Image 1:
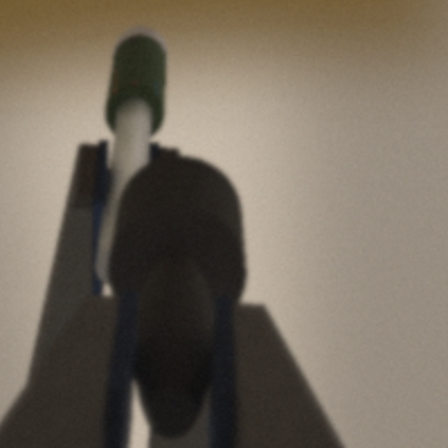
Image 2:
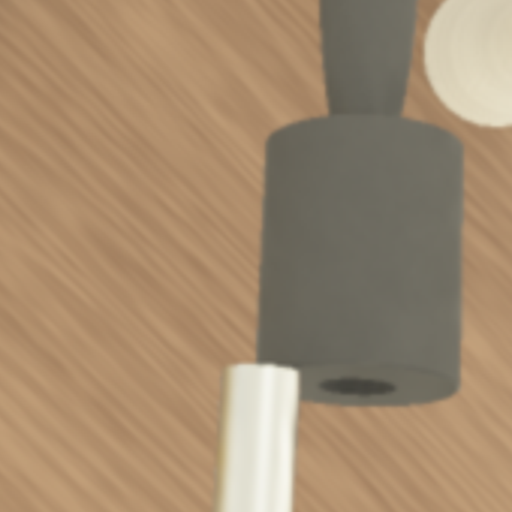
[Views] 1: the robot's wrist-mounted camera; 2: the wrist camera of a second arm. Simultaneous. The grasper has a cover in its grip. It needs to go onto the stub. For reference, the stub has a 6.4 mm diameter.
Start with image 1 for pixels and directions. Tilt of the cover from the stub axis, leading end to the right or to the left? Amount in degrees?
1° right
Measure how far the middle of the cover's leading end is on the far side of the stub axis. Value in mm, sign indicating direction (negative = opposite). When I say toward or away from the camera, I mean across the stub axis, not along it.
-8.4
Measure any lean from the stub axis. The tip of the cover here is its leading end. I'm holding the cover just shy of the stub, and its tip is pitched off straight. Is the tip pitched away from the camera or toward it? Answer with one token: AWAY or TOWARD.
AWAY
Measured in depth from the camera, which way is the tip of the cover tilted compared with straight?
Away from the camera
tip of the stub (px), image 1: [119, 266]
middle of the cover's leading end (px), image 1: [179, 214]
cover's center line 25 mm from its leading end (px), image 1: [176, 285]
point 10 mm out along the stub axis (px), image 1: [115, 298]
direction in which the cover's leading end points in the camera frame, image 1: [0.05, -0.17, 0.98]
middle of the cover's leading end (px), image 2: [357, 387]
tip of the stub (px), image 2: [261, 372]
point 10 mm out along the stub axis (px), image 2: [268, 249]
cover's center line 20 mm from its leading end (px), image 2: [363, 159]
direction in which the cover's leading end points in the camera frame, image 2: [-0.06, 0.95, -0.29]
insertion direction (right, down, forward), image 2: [-0.08, 0.96, -0.25]
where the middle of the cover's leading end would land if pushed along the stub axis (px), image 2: [356, 396]
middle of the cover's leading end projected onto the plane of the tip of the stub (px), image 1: [179, 212]
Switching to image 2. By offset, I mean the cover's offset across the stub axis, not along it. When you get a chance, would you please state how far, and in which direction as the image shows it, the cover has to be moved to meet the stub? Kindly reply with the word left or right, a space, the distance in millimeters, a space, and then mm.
left 7.8 mm
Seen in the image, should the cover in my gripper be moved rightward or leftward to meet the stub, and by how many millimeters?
Leftward, 7.8 mm
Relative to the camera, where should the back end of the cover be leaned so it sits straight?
Toward the camera
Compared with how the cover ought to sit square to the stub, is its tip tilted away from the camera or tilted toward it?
Toward it
